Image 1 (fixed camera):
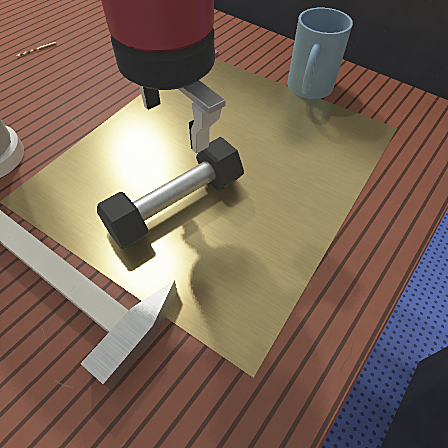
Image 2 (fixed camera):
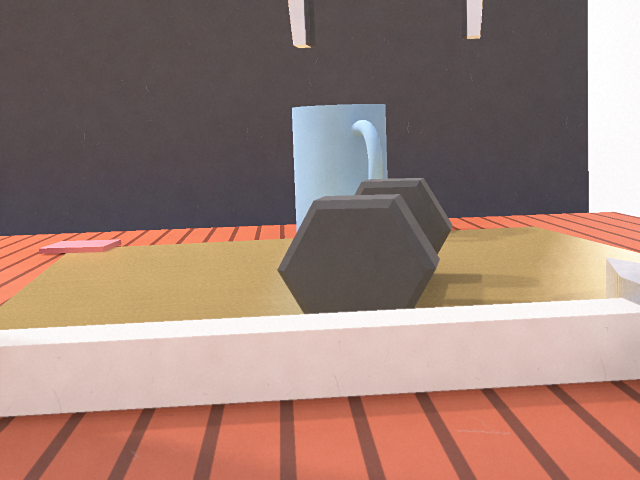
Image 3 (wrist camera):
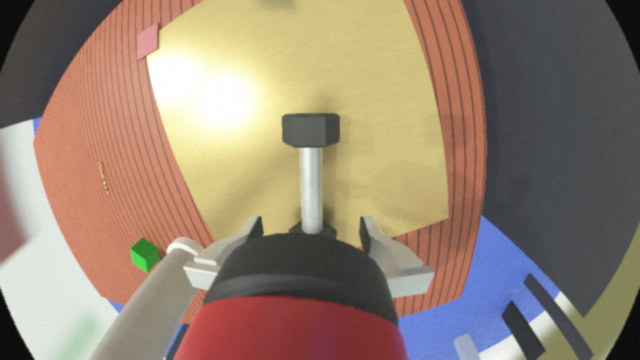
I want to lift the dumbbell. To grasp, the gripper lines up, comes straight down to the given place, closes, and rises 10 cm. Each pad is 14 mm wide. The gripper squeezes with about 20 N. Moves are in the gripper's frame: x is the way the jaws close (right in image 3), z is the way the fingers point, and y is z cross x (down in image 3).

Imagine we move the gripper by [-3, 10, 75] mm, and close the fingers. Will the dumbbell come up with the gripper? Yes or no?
No

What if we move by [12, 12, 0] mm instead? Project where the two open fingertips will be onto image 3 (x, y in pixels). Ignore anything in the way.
[281, 238] and [374, 238]

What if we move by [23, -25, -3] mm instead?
[291, 193] and [397, 192]

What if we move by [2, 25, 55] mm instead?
[282, 217] and [350, 217]

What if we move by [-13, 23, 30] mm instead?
[261, 228] and [337, 229]
